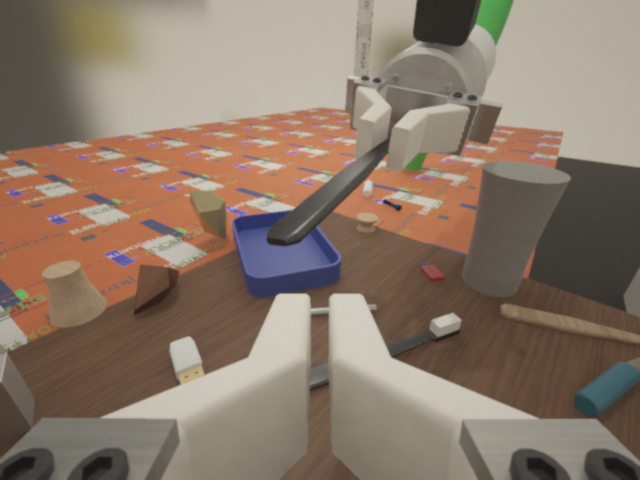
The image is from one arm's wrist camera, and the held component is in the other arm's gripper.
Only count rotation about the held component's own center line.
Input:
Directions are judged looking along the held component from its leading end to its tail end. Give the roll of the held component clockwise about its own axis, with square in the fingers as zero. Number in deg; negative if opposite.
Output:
-19
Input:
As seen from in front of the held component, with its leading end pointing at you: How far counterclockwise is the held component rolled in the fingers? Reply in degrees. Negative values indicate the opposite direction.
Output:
19
